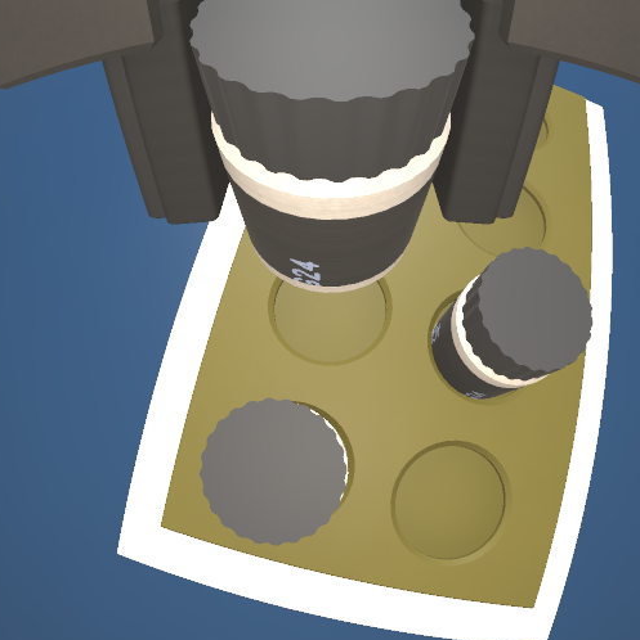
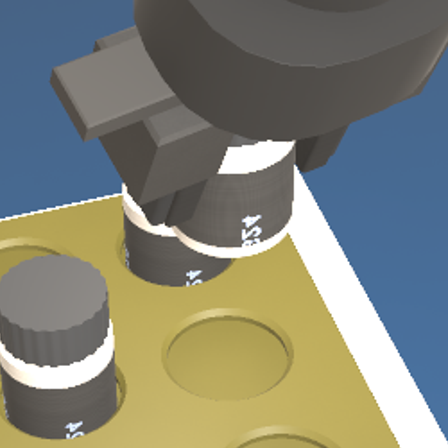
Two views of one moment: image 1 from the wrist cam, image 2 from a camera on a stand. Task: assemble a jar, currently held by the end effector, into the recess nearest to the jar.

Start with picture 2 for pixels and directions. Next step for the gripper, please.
It's lined up and straight, so guide it straight in.
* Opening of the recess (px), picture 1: (330, 304)
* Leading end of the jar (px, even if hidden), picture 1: (330, 222)
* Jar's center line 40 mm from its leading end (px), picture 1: (331, 47)
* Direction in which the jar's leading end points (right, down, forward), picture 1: [0.00, 0.14, 0.99]
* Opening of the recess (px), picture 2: (227, 353)
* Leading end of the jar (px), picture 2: (230, 223)
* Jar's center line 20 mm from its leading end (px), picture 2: (231, 156)
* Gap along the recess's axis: 44 mm
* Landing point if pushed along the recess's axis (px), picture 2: (229, 355)
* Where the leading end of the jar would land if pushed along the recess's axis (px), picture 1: (330, 301)
